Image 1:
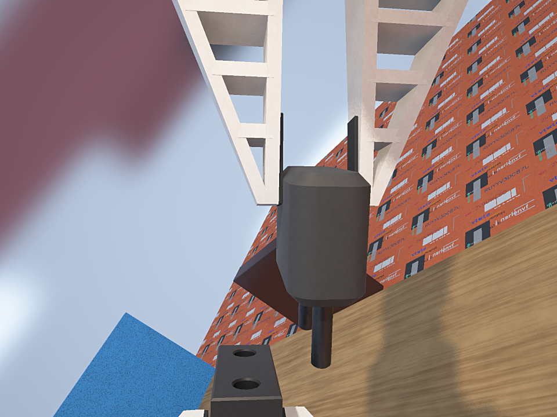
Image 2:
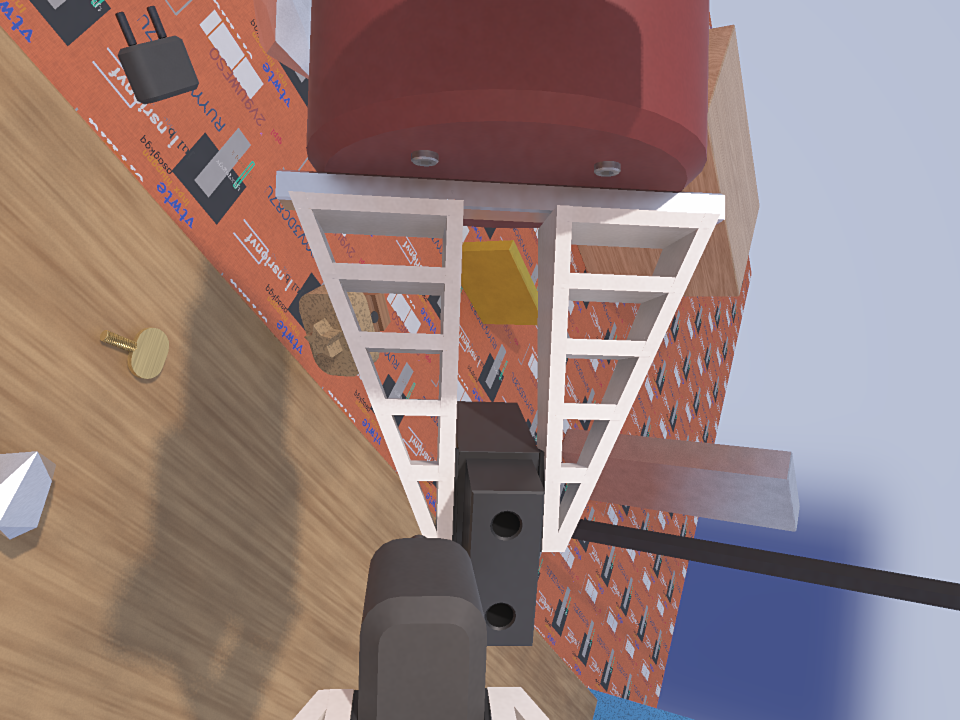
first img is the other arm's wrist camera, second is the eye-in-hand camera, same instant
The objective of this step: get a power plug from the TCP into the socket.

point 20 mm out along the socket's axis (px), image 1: (246, 278)
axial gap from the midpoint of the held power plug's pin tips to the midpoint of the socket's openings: 3.9 mm
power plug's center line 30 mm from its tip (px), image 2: (420, 684)
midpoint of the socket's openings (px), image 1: (245, 366)
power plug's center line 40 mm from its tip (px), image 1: (318, 176)

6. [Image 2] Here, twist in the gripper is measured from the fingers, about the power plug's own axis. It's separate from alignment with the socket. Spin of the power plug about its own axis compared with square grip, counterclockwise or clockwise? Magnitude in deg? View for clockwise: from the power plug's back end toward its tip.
0 degrees
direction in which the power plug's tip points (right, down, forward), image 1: [-0.02, 0.99, 0.15]
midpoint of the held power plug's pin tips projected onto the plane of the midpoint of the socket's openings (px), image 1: (312, 360)

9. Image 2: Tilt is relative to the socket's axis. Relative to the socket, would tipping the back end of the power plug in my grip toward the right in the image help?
No

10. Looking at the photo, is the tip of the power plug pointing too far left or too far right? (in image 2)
It's pointing too far left.
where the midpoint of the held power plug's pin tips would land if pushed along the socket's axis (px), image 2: (417, 584)

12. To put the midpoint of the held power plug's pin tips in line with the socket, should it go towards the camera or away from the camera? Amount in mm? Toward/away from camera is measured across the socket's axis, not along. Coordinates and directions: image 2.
towards, 0.4 mm

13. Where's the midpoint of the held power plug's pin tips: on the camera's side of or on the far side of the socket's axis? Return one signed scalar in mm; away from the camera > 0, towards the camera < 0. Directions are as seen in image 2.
0.4
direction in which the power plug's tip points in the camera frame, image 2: [-0.10, -0.10, 0.99]

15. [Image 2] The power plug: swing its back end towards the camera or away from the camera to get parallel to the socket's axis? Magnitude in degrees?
away, 9 degrees

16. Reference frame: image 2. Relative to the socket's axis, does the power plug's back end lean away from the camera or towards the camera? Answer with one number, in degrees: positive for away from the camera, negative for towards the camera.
-9
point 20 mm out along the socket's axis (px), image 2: (517, 637)
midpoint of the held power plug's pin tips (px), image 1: (312, 344)
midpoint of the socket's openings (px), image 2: (503, 571)
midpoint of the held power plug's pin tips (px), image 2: (417, 596)

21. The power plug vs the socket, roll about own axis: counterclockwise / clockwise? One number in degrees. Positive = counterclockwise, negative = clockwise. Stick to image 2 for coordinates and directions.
0

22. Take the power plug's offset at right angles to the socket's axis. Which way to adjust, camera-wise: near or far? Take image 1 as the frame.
Near.
